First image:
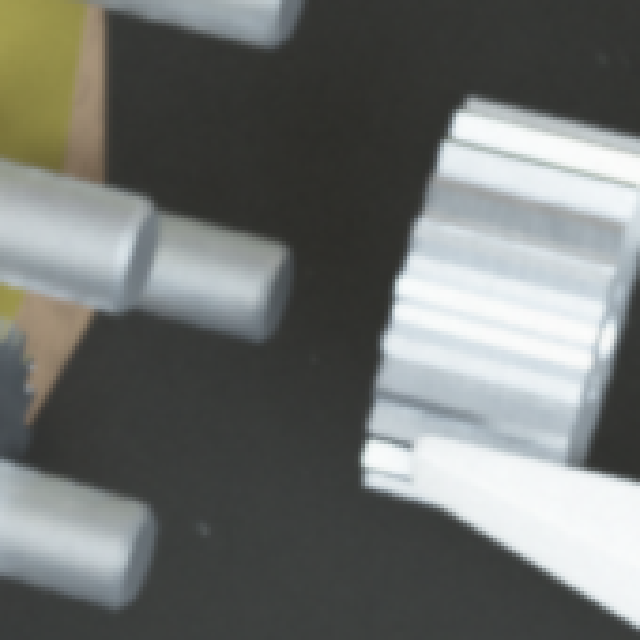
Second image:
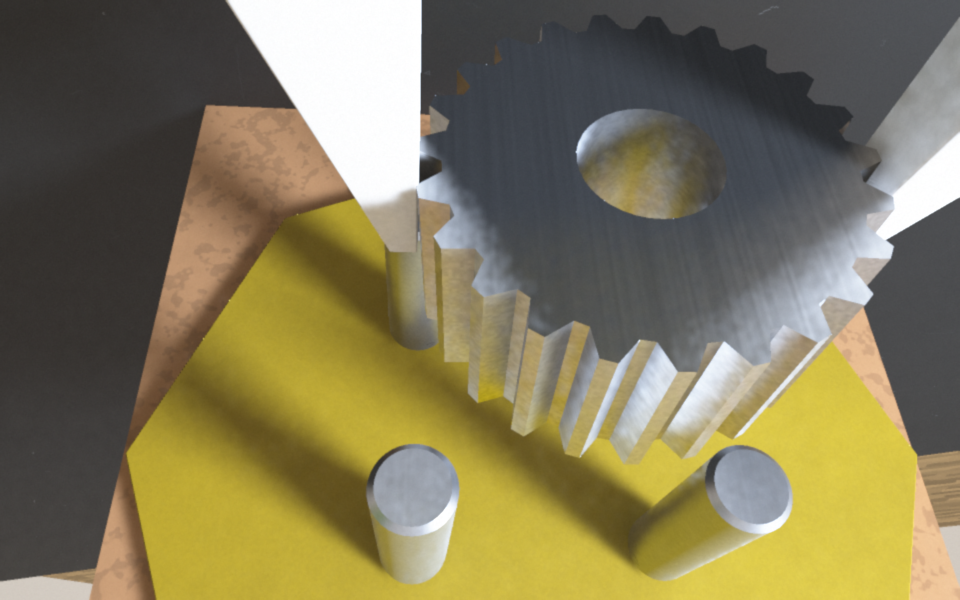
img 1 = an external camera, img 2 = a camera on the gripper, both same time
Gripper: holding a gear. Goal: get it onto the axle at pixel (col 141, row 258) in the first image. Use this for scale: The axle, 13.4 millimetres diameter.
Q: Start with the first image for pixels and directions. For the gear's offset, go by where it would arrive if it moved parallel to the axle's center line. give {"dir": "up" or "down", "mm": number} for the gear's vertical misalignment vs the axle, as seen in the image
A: {"dir": "up", "mm": 4.6}

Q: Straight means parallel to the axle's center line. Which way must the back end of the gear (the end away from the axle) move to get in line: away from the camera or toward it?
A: Toward it

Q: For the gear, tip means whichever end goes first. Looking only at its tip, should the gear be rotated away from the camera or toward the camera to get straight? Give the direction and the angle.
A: Away from the camera, 4°

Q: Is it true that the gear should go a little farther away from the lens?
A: No

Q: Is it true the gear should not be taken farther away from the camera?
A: Yes
